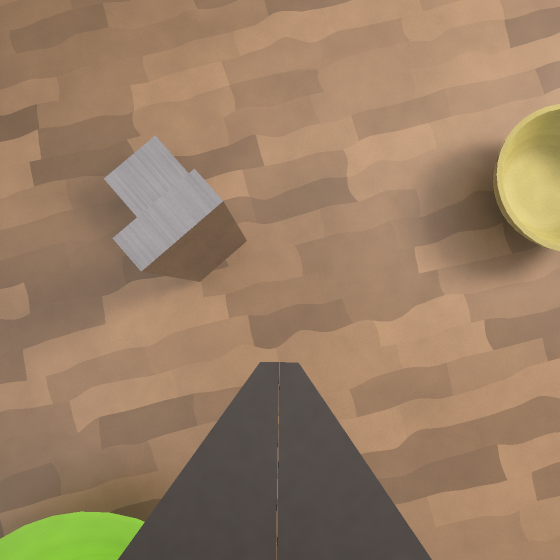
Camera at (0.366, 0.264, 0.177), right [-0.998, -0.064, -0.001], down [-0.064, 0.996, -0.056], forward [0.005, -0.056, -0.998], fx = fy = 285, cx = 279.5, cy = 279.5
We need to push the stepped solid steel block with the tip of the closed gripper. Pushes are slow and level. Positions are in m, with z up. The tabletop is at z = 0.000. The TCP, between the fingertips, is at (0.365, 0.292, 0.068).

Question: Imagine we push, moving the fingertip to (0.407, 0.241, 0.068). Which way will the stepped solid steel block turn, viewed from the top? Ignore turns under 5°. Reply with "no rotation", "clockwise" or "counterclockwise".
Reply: no rotation

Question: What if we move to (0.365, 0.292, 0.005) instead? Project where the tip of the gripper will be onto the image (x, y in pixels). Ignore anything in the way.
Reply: (279, 344)

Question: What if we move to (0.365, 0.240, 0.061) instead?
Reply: (287, 237)

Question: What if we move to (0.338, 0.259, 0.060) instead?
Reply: (350, 288)
